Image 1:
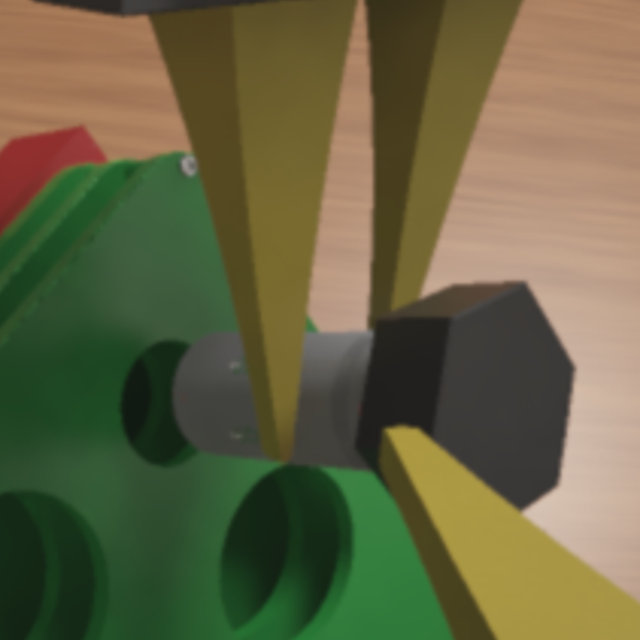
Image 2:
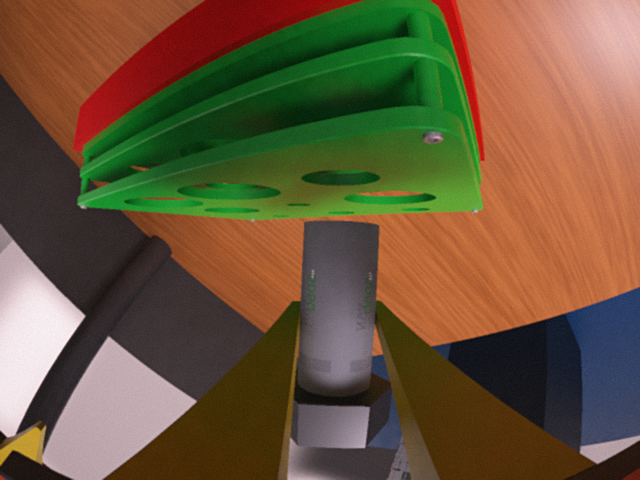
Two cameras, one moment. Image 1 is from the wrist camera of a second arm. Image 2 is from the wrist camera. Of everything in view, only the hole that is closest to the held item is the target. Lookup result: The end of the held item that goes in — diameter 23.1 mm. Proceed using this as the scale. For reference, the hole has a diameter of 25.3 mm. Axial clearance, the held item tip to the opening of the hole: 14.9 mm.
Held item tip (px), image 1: x=221, y=393
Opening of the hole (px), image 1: x=170, y=403
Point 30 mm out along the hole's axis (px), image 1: x=283, y=414
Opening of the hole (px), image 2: x=340, y=178
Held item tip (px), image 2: x=341, y=224
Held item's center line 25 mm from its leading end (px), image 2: x=337, y=306
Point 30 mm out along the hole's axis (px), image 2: x=340, y=273
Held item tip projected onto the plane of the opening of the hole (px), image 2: x=341, y=176
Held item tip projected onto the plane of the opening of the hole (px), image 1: x=168, y=389

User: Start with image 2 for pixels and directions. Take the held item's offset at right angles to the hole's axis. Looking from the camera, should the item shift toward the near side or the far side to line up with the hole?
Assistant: Far side

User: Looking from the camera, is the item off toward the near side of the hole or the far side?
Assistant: Near side

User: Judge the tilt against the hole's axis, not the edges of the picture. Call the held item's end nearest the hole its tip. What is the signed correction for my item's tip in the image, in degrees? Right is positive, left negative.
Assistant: -2°

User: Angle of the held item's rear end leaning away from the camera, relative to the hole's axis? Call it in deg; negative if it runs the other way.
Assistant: -2

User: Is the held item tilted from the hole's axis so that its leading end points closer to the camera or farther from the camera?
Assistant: Farther

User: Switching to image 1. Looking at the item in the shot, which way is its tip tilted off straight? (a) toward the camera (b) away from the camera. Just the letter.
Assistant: b

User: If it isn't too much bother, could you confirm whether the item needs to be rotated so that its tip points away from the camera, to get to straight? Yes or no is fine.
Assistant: No

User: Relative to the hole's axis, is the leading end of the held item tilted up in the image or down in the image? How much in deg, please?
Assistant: 1° down
